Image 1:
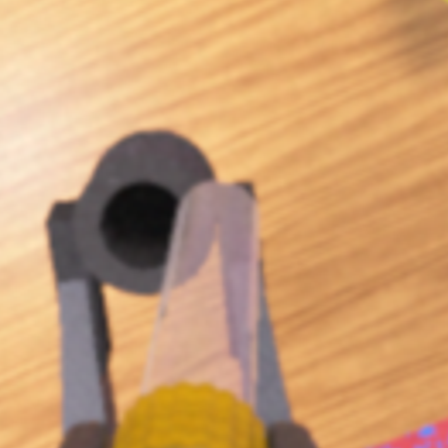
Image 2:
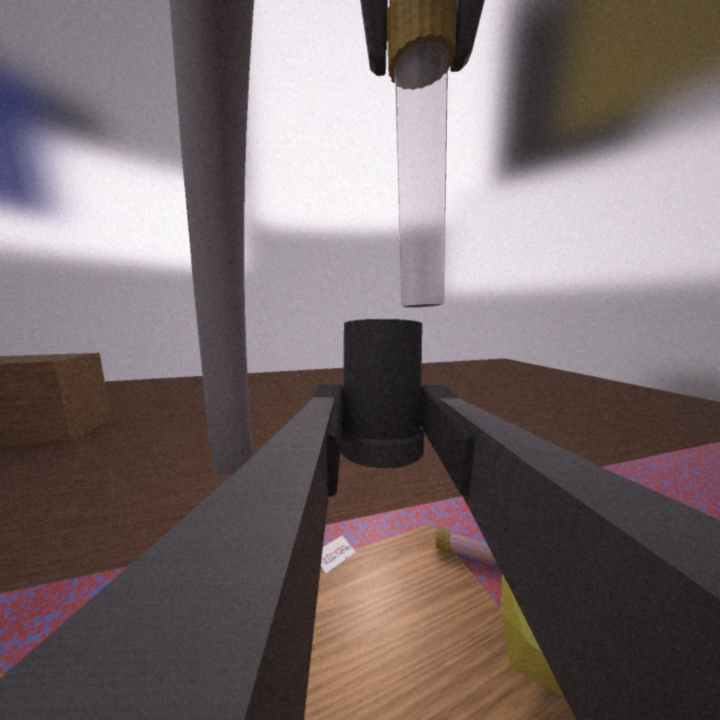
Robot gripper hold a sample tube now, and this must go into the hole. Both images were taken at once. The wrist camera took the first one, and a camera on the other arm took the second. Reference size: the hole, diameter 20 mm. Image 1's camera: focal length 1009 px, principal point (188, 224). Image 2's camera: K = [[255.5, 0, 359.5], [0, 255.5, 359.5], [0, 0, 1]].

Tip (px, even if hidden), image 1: (219, 217)
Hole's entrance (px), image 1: (144, 225)
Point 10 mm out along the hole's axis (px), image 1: (141, 233)
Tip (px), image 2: (422, 305)
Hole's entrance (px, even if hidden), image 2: (382, 324)
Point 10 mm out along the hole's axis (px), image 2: (383, 299)
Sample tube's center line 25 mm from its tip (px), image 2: (421, 241)
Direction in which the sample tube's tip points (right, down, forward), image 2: [0.07, 0.96, 0.27]
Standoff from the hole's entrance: 8 mm
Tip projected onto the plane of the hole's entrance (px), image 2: (421, 325)
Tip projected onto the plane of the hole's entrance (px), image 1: (218, 211)
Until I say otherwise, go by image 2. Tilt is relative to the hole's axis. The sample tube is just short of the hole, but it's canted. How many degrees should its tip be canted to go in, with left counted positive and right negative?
+2°
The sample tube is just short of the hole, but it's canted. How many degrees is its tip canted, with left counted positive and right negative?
-2°
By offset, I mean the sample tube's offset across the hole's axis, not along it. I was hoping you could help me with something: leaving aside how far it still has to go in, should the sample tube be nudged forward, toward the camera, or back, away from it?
forward
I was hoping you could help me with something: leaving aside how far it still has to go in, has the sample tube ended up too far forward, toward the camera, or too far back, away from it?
back
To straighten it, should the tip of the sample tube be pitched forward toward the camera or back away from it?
The tip should be pitched forward toward the camera.
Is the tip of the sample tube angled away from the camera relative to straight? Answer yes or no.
yes
